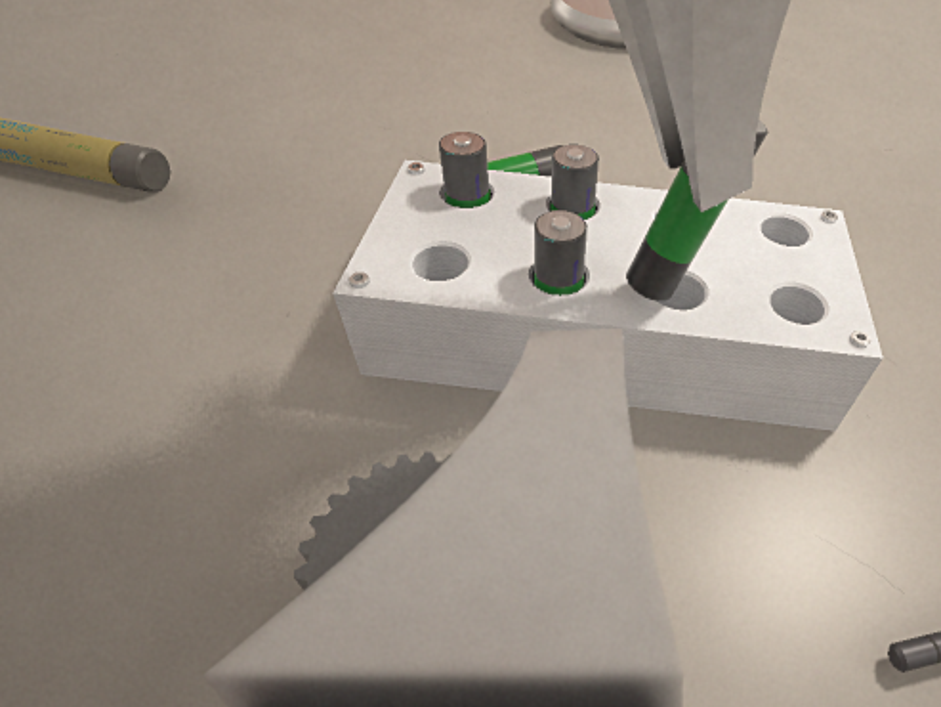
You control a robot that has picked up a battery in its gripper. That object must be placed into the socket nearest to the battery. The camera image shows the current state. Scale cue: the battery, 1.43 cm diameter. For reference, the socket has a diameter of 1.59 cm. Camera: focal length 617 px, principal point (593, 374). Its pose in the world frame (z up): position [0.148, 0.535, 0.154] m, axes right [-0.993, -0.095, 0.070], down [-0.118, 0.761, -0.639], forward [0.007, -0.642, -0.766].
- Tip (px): (648, 285)
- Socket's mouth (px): (678, 288)
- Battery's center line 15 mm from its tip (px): (672, 241)
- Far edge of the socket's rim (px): (681, 271)
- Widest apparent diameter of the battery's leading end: 51 px
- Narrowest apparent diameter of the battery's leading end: 26 px
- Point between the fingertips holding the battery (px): (705, 176)
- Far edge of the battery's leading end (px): (650, 272)
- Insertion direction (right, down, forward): [-0.07, 0.64, 0.77]
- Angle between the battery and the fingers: 39°
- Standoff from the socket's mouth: 3.8 mm
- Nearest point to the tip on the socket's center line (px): (680, 278)
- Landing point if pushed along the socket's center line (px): (646, 295)

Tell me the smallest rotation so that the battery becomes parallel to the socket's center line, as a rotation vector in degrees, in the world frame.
[-8, 17, 0]

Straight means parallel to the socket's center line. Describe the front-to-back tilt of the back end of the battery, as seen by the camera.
Leaning away from the camera

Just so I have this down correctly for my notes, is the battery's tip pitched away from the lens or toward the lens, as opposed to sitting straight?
Toward

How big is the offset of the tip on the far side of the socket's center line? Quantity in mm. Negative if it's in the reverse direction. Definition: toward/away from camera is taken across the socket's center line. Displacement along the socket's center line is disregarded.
-5.4

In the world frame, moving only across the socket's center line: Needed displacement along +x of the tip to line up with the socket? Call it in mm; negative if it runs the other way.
-9.0

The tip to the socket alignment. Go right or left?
Right
